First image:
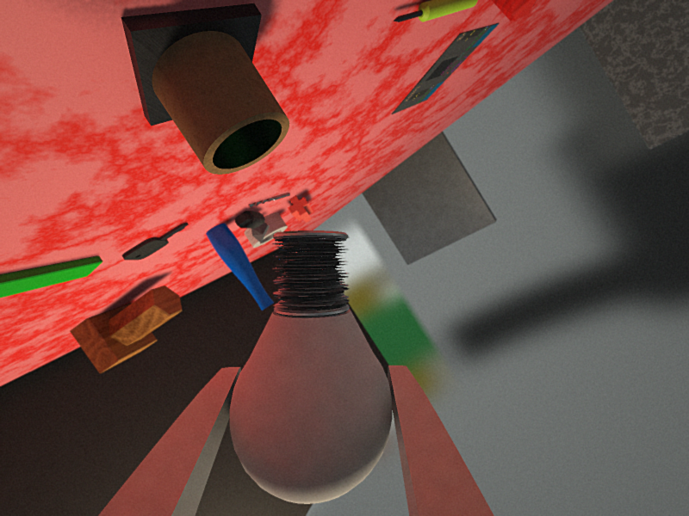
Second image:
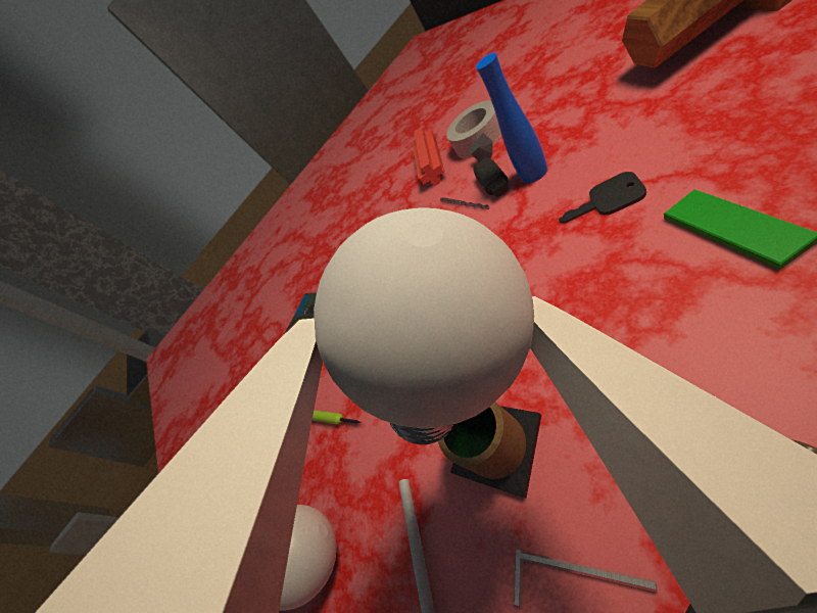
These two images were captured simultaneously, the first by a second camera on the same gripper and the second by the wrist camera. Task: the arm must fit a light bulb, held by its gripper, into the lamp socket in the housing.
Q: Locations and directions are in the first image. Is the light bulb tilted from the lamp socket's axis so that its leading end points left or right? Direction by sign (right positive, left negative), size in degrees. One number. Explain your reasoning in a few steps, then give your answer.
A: Leading end at [311, 233]
50 mm back along its center line: [312, 381]
If it were straight, that would be at [390, 356]
The difference has a component of 79.0 px left
At about 2.95 px/mm, that's 79.0 / 2.95 = 26.8 mm
Its tail end leans asin(26.8 / 50) = 32° that way, so its leading end points right
So: 32

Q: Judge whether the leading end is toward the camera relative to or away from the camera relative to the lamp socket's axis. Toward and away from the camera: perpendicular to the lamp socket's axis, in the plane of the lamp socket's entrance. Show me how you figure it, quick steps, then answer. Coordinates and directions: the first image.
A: The first image: leading end at [311, 233], lamp socket at [248, 145]
The second image: leading end at [422, 412], lamp socket at [468, 426]
Let g be the gap along the axis, d the offset away from the first image's camera, and s the offset to the right in the first image
s ≈ 1.5 mm
In the first image it looks 32.4 mm out along the axis: 0.92 g + 0.4 d = 32.4
In the second image it looks 4.9 mm across the axis (down is positive): -0.72 d + 0.69 s = 4.9
Solving: g = 37.6 mm, d = -5.4 mm
So: Toward
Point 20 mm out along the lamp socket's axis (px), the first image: [280, 194]
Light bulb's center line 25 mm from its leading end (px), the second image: [422, 380]
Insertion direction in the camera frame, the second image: [0.55, 0.50, 0.66]
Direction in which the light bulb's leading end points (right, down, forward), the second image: [0.02, 0.63, 0.78]
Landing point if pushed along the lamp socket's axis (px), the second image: [467, 439]
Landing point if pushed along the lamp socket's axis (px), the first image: [248, 137]
